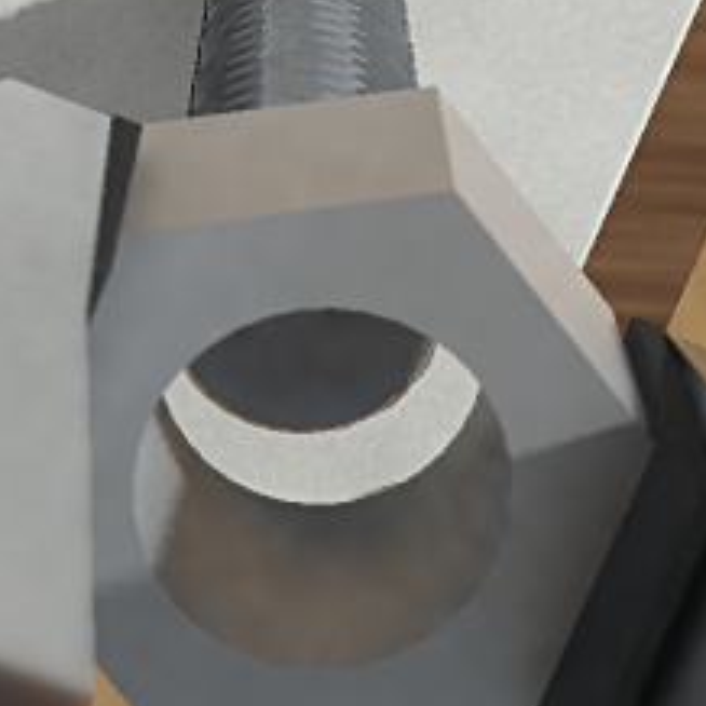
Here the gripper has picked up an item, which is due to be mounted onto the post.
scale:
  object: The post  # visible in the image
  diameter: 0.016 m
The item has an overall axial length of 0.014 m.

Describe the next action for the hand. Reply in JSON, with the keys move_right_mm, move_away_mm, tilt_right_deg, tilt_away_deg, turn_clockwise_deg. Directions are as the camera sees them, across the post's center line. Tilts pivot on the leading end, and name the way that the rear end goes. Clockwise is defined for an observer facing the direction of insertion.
{"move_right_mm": -0.9, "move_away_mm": 0.3, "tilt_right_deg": 0, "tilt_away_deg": 0, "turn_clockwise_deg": 0}

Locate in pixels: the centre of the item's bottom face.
(321, 346)

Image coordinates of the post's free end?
(304, 300)

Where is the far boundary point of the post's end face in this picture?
(305, 430)

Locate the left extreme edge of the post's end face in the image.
(168, 302)

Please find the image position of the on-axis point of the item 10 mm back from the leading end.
(323, 448)

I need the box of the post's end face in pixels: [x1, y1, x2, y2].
[168, 169, 439, 430]

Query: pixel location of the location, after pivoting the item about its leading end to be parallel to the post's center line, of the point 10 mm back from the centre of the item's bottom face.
(323, 448)

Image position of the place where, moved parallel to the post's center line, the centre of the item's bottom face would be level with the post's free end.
(321, 294)
